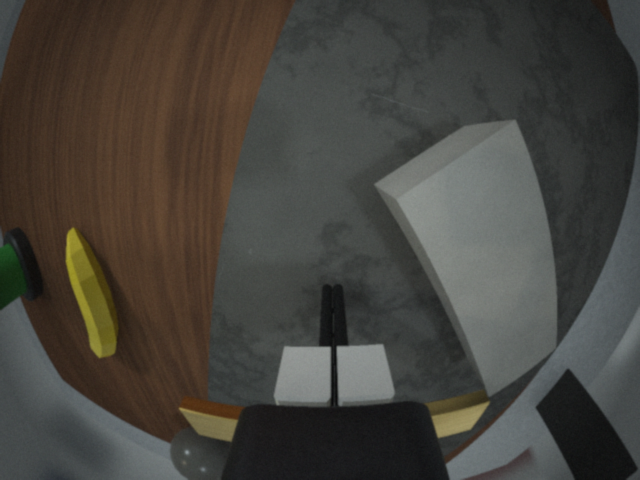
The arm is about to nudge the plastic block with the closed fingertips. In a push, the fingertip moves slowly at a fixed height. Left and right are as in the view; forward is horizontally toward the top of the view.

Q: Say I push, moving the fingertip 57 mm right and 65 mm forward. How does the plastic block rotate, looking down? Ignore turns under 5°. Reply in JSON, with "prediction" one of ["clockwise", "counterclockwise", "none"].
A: {"prediction": "clockwise"}

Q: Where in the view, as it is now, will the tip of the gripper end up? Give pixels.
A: [453, 180]
